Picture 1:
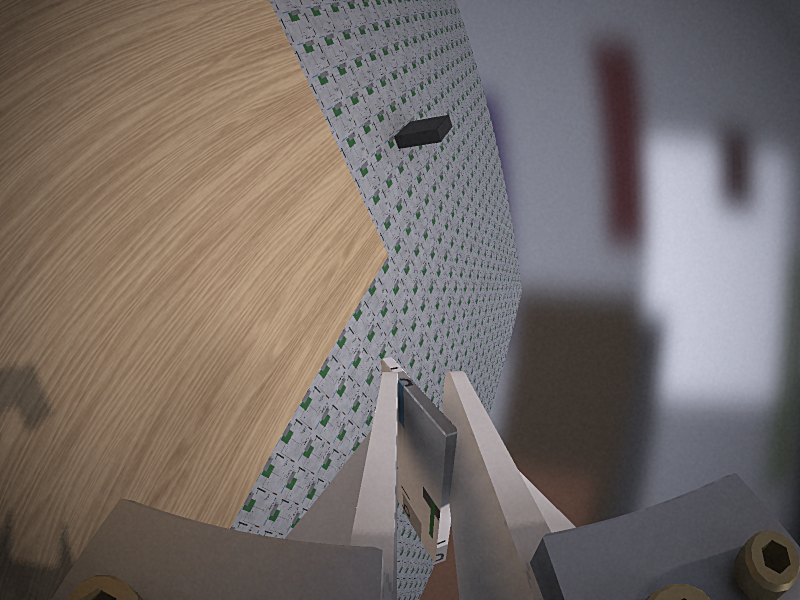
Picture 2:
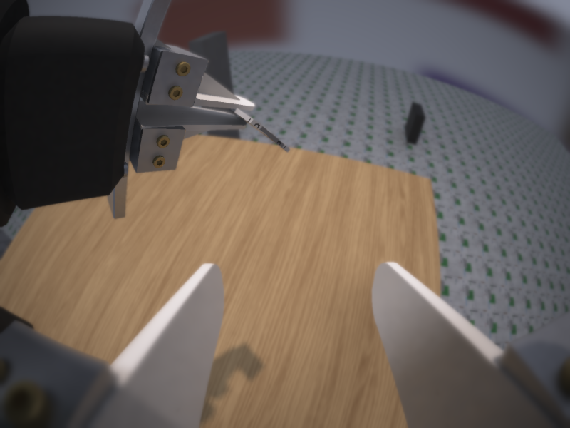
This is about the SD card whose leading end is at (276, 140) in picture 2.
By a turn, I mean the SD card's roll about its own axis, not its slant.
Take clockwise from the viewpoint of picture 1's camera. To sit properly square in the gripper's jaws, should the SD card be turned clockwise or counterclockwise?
clockwise

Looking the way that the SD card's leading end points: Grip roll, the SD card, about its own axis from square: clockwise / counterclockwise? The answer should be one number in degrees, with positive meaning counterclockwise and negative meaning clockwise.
+22

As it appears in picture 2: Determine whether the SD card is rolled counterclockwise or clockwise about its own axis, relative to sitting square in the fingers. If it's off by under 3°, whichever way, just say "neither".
clockwise

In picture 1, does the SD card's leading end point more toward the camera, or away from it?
away
